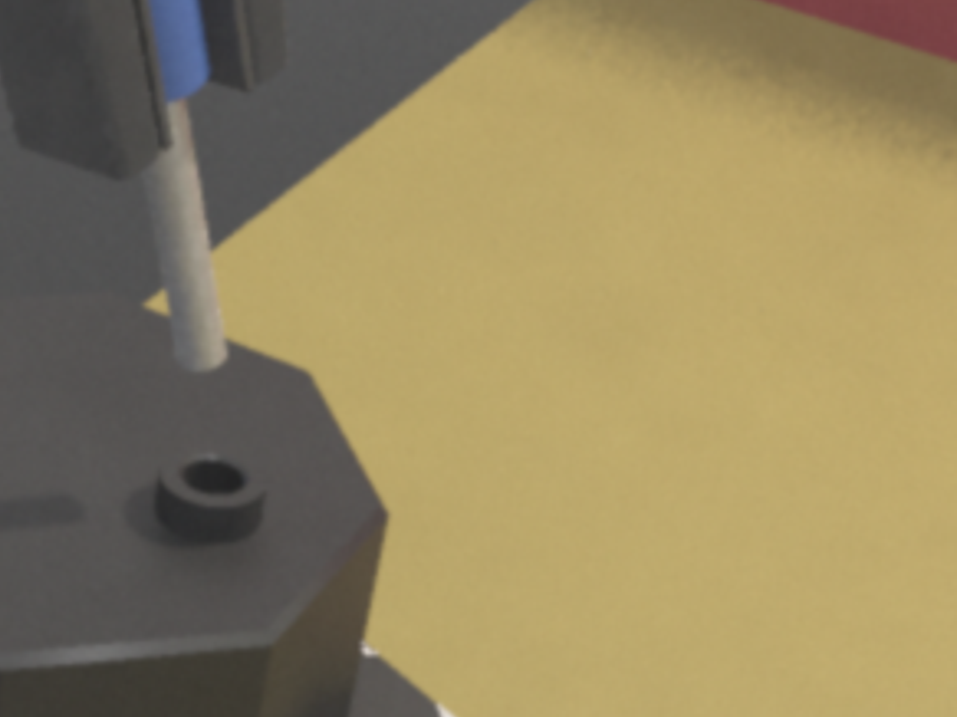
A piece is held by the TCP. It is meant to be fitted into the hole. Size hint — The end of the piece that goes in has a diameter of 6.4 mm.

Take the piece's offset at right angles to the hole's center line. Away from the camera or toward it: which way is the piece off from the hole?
away

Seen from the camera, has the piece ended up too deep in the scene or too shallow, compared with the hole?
Too deep

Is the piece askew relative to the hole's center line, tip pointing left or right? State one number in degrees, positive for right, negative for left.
14

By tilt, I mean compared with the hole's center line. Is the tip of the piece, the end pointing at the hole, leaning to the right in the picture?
Yes

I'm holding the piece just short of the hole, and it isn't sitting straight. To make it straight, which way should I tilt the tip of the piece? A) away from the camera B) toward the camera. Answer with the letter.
B

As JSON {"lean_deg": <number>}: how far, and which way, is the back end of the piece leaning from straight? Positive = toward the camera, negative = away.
{"lean_deg": 4}

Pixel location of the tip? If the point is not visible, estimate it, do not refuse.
(201, 356)

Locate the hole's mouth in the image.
(213, 474)

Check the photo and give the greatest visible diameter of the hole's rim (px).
63

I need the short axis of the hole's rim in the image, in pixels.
36

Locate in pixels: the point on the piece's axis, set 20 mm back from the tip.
(179, 224)

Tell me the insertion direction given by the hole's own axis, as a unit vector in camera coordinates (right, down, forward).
[-0.11, 0.80, 0.59]

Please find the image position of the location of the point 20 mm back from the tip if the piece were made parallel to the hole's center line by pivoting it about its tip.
(220, 219)

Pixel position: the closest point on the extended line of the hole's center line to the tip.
(228, 372)

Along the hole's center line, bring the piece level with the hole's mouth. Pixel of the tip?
(188, 457)
